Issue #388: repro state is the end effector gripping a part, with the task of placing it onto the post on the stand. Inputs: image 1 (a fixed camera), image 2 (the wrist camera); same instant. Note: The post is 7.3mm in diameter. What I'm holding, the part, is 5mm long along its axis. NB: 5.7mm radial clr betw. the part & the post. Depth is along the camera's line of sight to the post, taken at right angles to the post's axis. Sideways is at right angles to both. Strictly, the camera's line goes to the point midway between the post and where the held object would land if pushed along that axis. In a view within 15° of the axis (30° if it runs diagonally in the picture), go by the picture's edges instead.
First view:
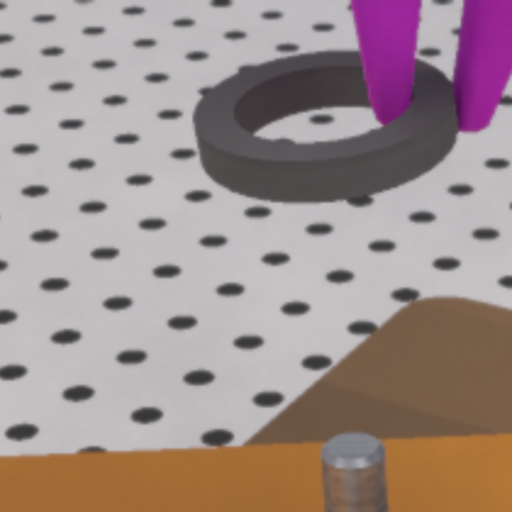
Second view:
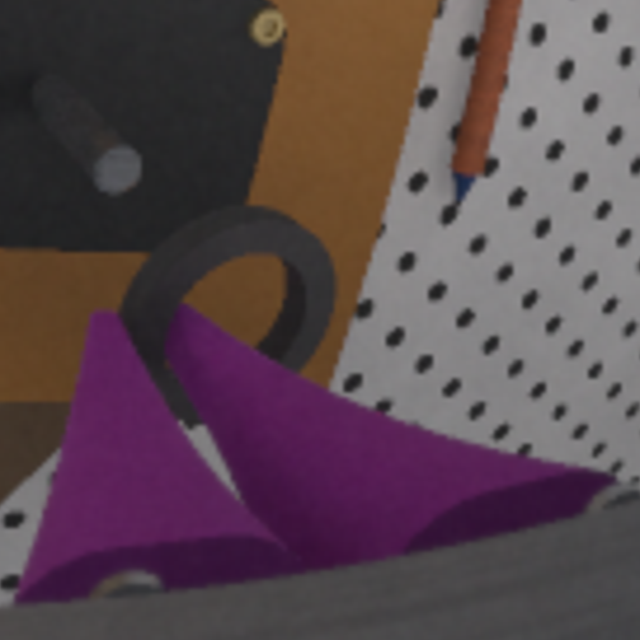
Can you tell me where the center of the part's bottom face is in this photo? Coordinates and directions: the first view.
[330, 145]
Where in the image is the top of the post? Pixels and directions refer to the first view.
[352, 445]
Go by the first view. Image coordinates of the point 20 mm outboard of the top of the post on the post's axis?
[342, 288]
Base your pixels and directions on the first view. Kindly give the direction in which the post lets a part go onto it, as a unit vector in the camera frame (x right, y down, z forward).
[-0.03, 0.82, 0.58]
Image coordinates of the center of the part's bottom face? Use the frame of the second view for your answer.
[218, 307]
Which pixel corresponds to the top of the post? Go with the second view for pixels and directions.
[120, 172]
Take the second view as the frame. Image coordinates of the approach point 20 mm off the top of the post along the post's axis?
[172, 230]
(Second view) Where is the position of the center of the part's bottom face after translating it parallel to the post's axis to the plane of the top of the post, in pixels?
[118, 192]
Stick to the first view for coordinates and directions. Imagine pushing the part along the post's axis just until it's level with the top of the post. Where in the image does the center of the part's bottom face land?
[348, 431]
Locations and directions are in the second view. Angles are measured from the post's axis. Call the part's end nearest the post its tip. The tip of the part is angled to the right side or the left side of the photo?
It is angled to the left side.
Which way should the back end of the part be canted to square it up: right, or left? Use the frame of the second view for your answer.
It should be canted left.
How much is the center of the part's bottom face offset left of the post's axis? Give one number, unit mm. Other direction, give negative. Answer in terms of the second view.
2.0
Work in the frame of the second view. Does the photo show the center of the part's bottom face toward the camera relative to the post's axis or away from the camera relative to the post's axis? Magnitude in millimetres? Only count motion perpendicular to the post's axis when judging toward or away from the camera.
away, 2.4 mm
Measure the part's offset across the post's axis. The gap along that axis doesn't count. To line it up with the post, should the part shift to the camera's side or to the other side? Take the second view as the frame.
the camera's side
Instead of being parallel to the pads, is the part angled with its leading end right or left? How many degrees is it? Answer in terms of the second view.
Unclear from this view: probably between 29.0° left and 0.0°. I'd look again from closer, or from another side.
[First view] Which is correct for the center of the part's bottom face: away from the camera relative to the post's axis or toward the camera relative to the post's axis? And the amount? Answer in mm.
away, 3.1 mm
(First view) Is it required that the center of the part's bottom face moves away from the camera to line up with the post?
no
